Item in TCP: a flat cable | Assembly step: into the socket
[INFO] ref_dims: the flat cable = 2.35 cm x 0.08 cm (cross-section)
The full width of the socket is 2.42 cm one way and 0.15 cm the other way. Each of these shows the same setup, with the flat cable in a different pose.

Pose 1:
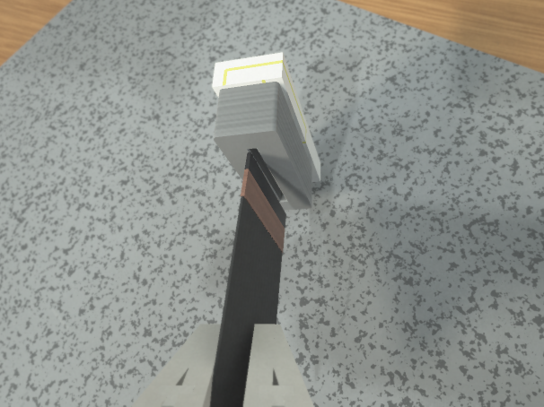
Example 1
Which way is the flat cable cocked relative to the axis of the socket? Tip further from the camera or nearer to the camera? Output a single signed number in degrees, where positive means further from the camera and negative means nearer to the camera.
8
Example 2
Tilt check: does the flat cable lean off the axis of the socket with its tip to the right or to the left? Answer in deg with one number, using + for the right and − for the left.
3
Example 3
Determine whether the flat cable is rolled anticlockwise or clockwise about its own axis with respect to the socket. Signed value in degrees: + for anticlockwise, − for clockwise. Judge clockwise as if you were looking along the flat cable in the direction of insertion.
3
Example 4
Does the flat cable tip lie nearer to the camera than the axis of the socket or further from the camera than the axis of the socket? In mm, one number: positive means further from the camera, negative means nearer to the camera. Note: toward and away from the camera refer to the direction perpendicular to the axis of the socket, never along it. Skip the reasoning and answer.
0.2
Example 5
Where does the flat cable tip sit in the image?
(268, 186)
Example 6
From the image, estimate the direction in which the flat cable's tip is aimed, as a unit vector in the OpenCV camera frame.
[0.07, -0.83, 0.55]
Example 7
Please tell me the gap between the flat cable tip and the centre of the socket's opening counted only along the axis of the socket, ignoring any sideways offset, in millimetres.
1.9

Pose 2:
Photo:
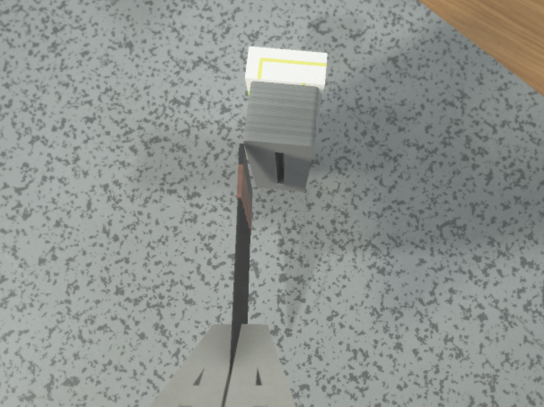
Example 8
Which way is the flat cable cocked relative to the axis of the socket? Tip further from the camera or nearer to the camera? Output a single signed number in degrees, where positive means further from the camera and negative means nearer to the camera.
9
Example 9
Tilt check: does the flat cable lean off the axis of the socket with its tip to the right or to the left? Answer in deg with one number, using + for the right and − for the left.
-5
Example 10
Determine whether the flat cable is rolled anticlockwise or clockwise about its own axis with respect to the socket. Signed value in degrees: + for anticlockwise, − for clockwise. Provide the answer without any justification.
0
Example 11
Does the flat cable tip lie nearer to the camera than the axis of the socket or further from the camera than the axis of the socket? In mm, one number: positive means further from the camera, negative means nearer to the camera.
-4.1
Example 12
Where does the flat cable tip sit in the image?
(246, 170)
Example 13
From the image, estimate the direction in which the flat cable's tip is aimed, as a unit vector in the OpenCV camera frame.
[0.00, -0.93, 0.36]
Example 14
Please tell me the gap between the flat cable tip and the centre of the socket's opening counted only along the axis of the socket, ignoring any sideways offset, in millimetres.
1.9

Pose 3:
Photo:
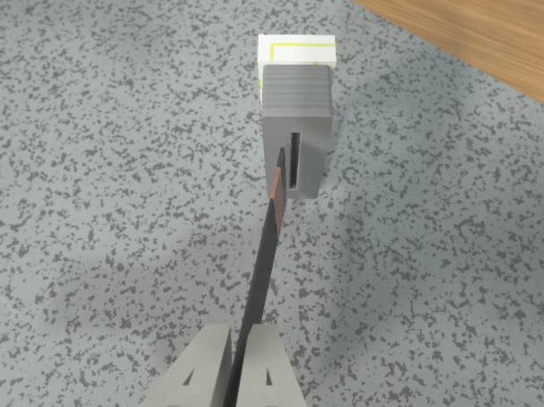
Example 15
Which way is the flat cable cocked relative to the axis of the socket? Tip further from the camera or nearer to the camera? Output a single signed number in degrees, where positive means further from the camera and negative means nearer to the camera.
0
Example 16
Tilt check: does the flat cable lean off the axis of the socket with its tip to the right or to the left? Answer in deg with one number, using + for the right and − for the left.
11
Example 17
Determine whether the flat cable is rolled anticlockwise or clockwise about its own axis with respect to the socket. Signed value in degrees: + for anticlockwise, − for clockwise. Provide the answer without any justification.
2
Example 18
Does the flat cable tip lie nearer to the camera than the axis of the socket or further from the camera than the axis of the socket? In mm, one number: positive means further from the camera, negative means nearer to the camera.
-0.2
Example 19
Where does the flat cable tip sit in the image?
(284, 177)
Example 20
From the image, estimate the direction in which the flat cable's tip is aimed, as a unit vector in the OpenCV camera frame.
[0.19, -0.89, 0.41]
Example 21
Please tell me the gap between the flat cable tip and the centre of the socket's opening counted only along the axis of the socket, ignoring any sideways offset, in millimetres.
2.9

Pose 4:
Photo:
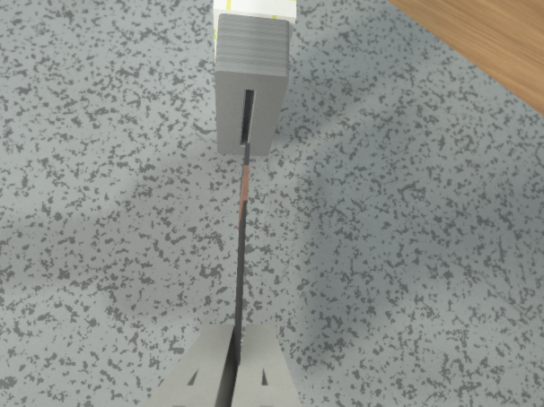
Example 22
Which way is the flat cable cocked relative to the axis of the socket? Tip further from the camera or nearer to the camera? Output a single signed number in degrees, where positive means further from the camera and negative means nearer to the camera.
0
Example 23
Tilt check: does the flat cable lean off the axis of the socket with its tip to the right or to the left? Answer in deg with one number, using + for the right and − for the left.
0
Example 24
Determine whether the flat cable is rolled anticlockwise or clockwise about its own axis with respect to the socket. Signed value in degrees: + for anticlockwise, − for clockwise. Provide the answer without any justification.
0
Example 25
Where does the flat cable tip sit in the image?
(244, 167)
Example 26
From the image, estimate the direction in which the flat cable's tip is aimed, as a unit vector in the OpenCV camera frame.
[0.01, -0.95, 0.30]
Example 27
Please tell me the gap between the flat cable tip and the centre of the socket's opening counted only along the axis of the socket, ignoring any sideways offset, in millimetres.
9.7

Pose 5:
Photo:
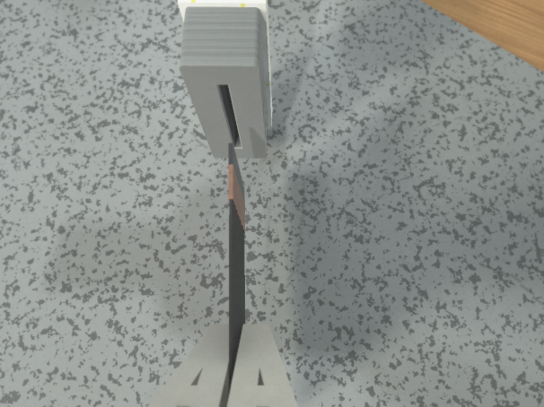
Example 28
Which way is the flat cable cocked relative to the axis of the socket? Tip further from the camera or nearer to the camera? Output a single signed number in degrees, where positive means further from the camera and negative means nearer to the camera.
1
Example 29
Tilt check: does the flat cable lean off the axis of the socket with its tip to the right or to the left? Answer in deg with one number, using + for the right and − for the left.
-3
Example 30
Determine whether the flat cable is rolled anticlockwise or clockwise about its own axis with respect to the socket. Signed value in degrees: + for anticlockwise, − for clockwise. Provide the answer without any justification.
0
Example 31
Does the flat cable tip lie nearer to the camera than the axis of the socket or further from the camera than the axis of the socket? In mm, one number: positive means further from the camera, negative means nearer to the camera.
5.1
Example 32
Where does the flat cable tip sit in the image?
(237, 169)
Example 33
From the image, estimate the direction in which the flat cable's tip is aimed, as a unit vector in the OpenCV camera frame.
[-0.04, -0.94, 0.33]
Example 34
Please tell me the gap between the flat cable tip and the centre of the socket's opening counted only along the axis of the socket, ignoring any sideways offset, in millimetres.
7.7

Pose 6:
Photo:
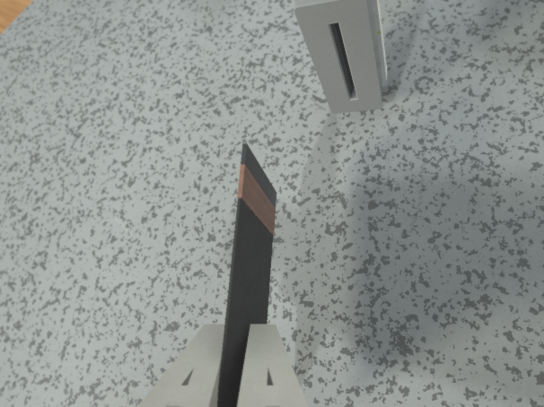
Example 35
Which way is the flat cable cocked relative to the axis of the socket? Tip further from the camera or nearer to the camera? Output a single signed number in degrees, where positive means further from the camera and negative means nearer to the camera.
1
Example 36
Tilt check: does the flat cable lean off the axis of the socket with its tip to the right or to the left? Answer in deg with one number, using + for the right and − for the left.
0
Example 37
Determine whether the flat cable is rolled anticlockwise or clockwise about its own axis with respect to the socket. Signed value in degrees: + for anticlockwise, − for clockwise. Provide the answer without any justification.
-5
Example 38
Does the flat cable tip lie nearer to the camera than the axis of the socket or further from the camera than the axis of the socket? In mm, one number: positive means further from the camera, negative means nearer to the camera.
5.4
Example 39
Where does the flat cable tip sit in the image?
(261, 171)
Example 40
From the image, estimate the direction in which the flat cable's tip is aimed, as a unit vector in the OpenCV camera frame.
[0.06, -0.93, 0.36]
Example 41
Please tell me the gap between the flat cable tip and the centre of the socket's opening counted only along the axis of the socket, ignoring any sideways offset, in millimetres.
21.4

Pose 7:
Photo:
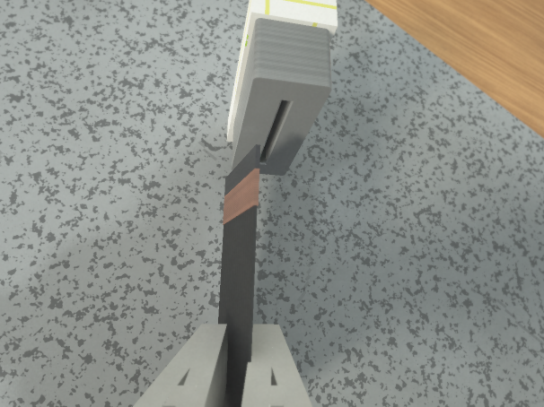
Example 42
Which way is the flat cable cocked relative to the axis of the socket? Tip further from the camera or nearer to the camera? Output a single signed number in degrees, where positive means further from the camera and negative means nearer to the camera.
-8
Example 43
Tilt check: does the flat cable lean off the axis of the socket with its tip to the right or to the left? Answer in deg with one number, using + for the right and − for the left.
0
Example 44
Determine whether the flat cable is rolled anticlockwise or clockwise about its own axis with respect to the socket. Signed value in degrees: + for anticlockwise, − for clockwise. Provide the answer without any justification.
-8
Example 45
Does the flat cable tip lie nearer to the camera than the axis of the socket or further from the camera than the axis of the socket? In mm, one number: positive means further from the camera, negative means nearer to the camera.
2.7
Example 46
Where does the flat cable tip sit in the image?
(240, 163)
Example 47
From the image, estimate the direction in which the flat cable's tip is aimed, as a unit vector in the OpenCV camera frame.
[0.02, -0.97, 0.22]
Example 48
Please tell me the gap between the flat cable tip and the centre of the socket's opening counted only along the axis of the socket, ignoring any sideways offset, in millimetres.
4.5

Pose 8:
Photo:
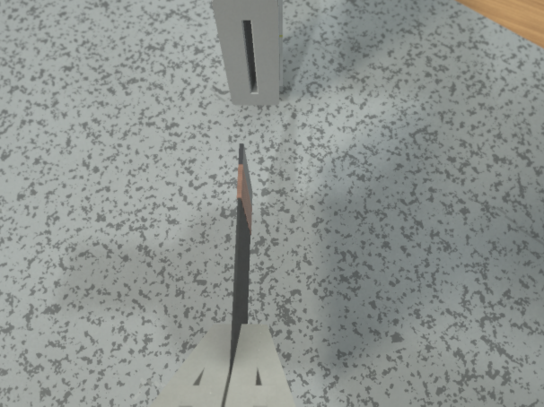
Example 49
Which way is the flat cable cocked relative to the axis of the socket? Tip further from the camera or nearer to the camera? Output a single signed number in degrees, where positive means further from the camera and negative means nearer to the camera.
0
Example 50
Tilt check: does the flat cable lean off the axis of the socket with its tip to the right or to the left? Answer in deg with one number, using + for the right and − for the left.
0
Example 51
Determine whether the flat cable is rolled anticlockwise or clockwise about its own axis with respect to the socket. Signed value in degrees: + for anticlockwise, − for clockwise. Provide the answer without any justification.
0
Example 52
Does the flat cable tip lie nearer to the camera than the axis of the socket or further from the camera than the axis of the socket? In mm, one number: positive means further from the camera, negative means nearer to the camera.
0.0
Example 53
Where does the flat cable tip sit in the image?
(246, 170)
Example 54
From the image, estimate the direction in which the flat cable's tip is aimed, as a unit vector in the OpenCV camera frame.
[0.00, -0.93, 0.36]
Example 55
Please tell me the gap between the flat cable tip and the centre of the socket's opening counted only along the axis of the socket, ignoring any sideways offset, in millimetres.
26.3
